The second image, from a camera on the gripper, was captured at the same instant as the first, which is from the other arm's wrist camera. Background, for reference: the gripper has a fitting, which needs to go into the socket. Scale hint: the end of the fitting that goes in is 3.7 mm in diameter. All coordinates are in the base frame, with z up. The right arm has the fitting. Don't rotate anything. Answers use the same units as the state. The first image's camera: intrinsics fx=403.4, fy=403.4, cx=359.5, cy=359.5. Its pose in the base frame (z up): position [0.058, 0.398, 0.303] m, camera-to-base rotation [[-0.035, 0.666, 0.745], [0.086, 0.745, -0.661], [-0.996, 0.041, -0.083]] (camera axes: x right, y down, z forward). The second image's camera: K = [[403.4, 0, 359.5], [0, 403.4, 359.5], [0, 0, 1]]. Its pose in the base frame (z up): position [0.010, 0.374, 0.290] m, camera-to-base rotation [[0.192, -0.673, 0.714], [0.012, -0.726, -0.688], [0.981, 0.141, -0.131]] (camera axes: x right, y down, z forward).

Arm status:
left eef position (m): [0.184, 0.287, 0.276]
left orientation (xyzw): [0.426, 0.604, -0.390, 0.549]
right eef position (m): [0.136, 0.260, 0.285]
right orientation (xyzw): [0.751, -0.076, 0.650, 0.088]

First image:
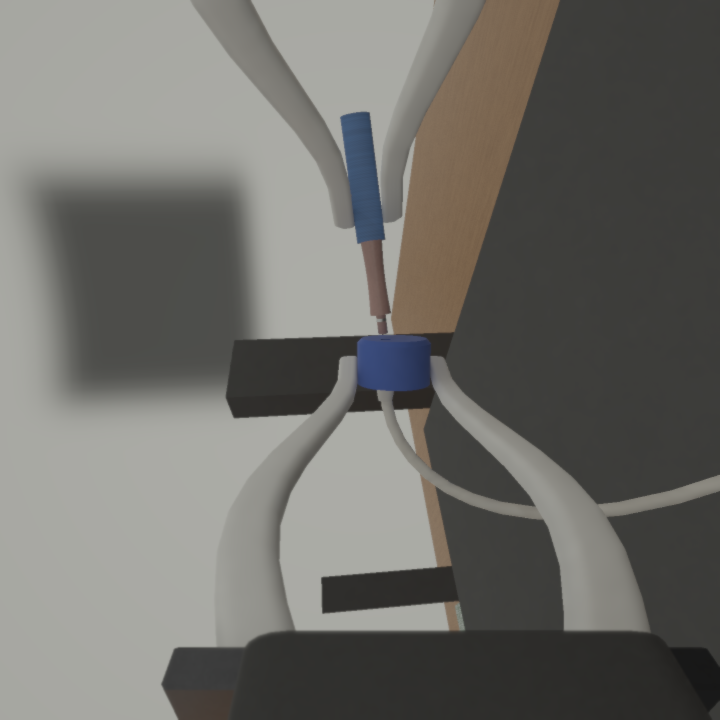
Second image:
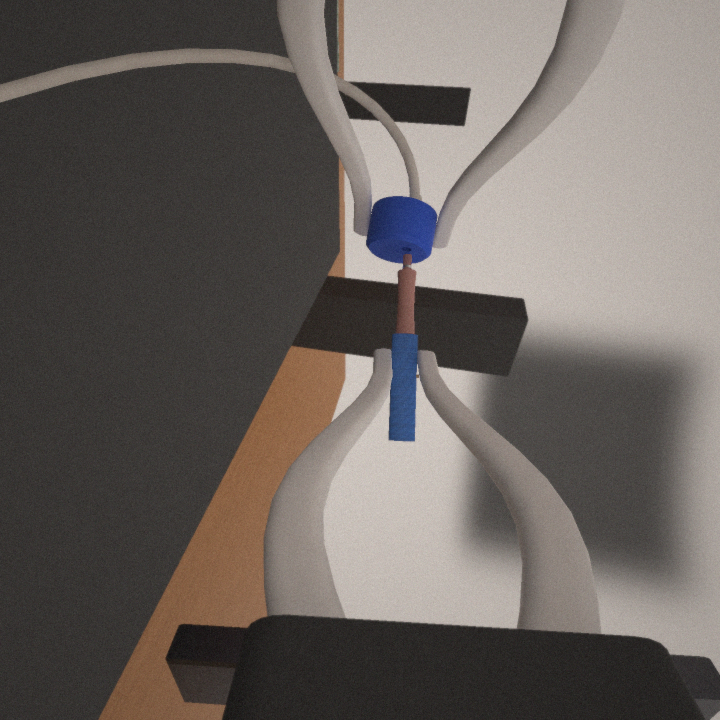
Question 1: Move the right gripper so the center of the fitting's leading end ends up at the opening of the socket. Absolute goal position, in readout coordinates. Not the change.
[0.137, 0.262, 0.284]
